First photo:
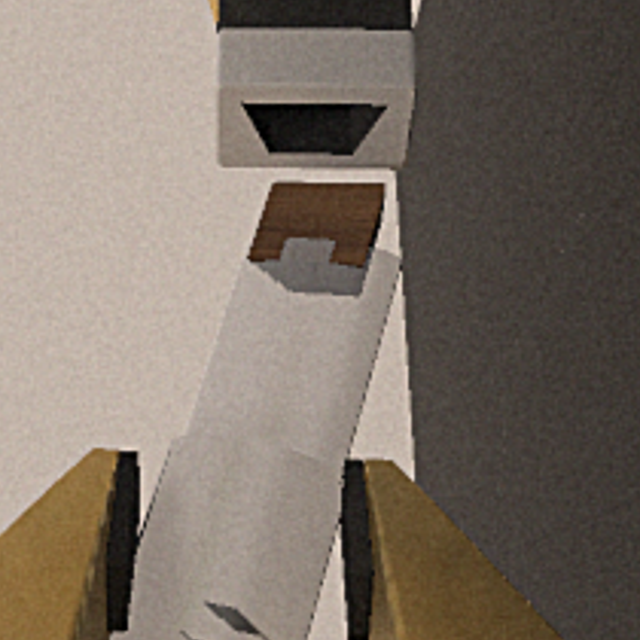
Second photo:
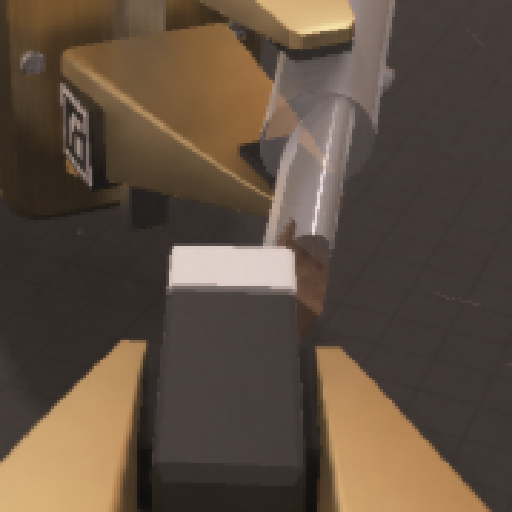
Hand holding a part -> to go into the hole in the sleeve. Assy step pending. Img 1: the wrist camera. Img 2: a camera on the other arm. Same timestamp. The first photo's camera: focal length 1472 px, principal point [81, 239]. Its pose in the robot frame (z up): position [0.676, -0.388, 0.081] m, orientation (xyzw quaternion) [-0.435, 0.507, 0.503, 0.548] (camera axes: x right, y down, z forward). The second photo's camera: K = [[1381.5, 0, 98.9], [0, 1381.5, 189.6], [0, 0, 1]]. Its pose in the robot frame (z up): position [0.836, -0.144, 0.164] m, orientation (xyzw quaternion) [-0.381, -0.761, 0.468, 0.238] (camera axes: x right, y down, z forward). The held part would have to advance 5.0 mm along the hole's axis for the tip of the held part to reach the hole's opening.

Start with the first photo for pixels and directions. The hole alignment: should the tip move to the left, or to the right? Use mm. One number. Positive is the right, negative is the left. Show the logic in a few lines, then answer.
Tip at [339, 198], hole at [312, 129]
Gap along the axis ≈ 5.0 mm
Pushed straight in, it lands at [338, 166]
Its miss has a component of 24.8 px to the right
Scale that way ≈ 8.59 px/mm
Offset = 24.8 / 8.59 = 2.9 mm
Answer: -2.9
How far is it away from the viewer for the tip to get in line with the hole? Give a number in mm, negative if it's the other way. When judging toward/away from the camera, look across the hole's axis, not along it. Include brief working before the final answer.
The first photo: tip at [339, 198], hole at [312, 129]
The second photo: tip at [281, 323], hole at [231, 323]
Let g be the gap along the axis, d the offset away from the first photo's camera, and s the offset to the right in the first photo
s ≈ 2.9 mm
In the first photo it looks 8.2 mm out along the axis: 0.74 g + 0.67 d - 0.01 s = 8.2
In the second photo it looks 6.5 mm across the axis (right is positive): 1.0 d - 0.07 s = 6.5
Solving: g = 5.1 mm, d = 6.7 mm
Answer: -6.7
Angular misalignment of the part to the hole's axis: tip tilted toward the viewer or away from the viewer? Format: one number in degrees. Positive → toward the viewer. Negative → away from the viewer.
8
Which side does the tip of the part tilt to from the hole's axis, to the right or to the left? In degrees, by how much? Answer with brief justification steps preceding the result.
Tip at [339, 198]
50 mm back along its center line: [215, 601]
If it were straight, that would be at [349, 597]
The difference has a component of 136.4 px to the left
At about 10.09 px/mm, that's 136.4 / 10.09 = 13.5 mm
Its tail end leans asin(13.5 / 50) = 16° that way, so its tip points to the right
Answer: 16 deg right
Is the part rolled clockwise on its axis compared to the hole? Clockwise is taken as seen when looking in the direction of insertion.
No
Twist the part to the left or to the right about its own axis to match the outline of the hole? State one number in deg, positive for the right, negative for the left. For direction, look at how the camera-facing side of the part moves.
22
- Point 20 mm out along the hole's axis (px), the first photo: [314, 267]
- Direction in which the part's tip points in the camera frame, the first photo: [0.33, -0.84, 0.43]
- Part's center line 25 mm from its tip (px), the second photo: [307, 189]
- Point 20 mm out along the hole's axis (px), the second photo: [232, 239]
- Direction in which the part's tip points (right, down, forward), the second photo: [-0.23, 0.69, -0.69]
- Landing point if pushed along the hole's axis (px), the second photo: [282, 346]
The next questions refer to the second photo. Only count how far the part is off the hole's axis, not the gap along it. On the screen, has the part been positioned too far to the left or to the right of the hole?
It has been positioned too far to the right.
